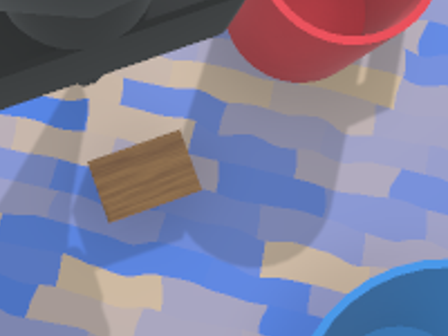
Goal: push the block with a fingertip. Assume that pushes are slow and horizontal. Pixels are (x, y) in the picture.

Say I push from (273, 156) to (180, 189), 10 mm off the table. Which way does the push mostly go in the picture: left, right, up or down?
left

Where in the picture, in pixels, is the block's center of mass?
(143, 177)

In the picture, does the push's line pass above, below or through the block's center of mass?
Below it

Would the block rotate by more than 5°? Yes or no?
Yes
